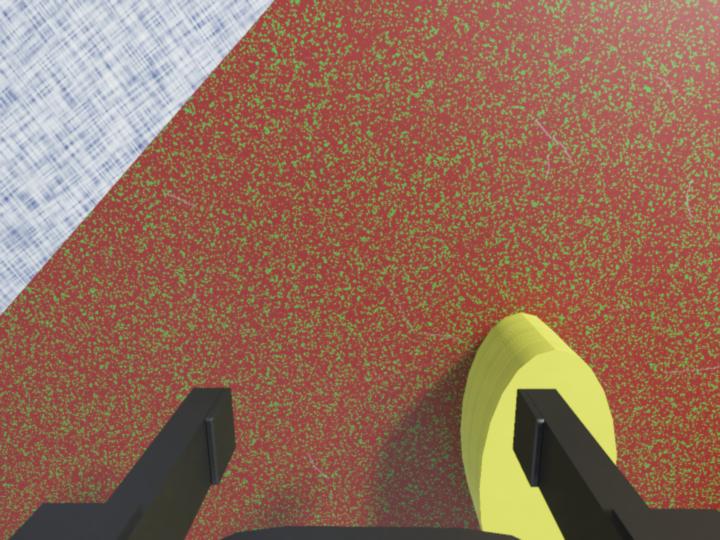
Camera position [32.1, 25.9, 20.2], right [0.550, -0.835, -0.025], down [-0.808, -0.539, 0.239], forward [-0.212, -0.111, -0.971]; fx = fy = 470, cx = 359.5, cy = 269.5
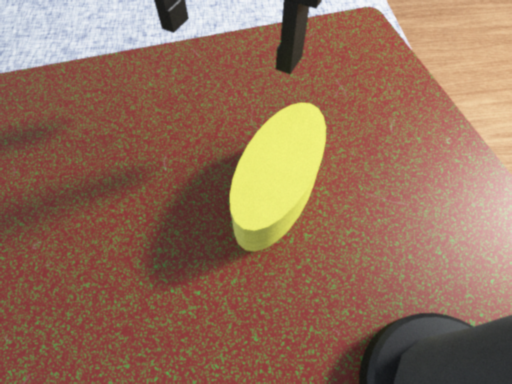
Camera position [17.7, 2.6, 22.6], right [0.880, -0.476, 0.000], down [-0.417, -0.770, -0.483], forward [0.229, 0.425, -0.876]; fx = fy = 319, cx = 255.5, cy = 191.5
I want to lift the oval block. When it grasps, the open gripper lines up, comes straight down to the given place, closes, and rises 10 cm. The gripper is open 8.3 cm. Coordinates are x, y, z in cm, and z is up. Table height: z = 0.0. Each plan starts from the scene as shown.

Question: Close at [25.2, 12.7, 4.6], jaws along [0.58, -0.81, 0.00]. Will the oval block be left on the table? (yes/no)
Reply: yes

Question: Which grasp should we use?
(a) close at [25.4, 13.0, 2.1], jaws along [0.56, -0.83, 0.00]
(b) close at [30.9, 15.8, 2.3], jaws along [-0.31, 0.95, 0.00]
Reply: (a)

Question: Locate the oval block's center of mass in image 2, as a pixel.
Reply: [278, 174]

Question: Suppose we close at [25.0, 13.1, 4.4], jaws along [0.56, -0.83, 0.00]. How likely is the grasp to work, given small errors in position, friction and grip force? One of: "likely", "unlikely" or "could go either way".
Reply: unlikely

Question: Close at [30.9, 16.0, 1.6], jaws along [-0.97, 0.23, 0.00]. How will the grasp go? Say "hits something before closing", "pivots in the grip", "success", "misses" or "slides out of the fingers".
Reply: hits something before closing

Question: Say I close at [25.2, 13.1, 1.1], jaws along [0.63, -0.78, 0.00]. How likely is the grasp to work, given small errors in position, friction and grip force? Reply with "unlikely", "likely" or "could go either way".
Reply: likely

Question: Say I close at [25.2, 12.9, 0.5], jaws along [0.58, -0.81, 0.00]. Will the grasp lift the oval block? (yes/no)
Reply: yes

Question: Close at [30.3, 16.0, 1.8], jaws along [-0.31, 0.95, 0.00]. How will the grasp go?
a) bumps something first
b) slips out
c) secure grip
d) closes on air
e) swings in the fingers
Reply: b
